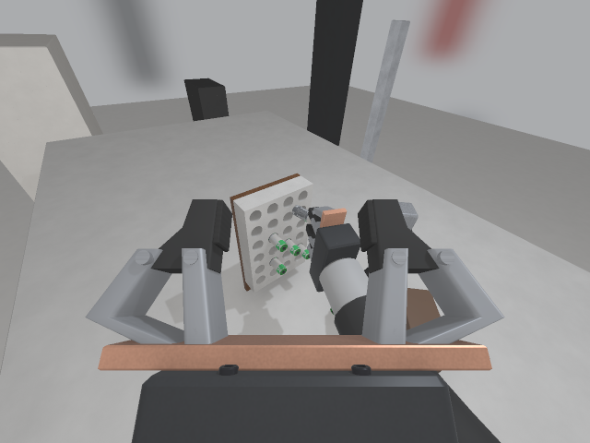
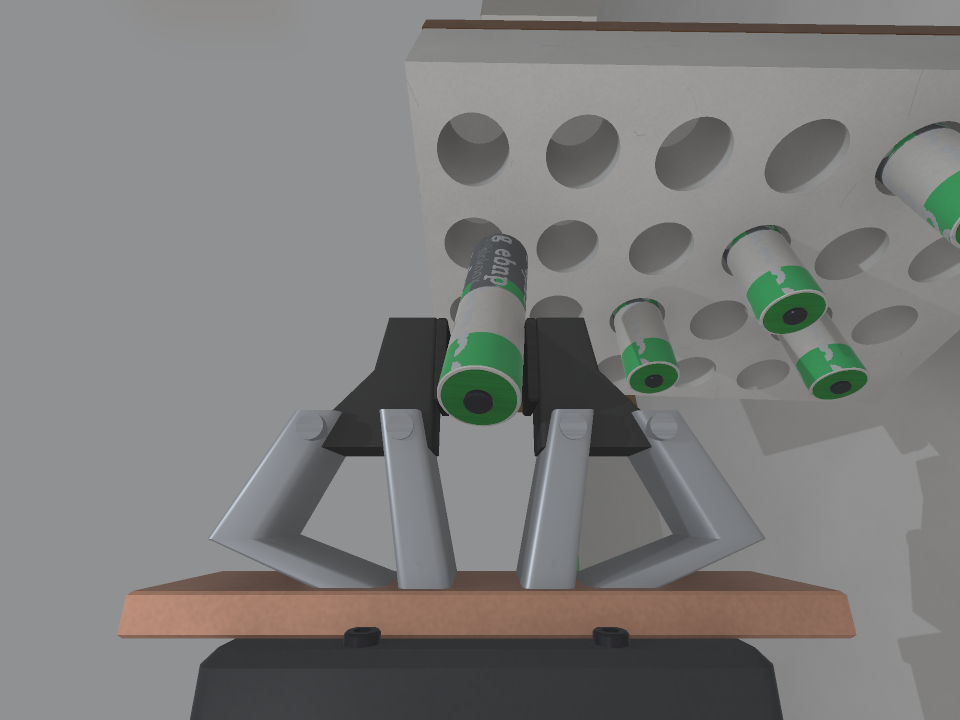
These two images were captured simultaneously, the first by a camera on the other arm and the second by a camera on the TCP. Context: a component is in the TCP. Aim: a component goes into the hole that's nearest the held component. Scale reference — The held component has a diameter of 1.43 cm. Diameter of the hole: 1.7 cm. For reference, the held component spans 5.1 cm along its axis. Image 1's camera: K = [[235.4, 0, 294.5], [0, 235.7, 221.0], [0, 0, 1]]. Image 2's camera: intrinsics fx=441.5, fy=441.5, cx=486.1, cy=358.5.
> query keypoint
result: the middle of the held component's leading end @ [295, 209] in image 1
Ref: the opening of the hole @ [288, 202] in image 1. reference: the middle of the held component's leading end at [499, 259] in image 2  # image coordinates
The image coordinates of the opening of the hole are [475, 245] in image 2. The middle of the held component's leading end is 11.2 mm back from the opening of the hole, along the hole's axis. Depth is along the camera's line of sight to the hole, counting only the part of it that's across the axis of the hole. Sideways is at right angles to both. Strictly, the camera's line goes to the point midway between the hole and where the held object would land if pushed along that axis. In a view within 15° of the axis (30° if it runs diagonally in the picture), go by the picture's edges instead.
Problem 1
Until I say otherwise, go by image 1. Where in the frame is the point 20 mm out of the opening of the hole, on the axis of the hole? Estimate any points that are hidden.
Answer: [297, 209]
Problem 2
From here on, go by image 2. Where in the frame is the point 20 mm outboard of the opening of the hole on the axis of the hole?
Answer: [470, 291]
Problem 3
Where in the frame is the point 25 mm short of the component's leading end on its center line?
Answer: [491, 315]
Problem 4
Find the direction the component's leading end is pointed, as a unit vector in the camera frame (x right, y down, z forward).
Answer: [0.09, -0.64, 0.76]
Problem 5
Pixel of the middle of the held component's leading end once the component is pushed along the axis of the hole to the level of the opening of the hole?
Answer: [500, 235]
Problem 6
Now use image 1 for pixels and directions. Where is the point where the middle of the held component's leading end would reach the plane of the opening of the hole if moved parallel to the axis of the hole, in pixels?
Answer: [290, 205]
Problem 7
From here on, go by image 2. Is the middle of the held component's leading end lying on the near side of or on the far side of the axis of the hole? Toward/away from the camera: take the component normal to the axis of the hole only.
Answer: near side
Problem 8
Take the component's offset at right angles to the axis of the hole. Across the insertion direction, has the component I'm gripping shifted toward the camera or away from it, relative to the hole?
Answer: It has shifted toward the camera.
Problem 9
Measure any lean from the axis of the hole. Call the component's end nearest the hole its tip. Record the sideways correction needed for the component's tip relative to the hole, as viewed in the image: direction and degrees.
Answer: Left, 3.5°
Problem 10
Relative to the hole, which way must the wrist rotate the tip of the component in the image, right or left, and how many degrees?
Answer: Left, 3.5 degrees
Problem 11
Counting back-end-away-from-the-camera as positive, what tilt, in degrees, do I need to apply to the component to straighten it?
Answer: 8.1 degrees
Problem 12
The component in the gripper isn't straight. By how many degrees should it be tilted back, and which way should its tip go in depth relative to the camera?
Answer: 8.1°, tip toward the camera
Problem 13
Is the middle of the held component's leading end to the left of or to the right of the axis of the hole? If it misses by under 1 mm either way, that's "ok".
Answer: right
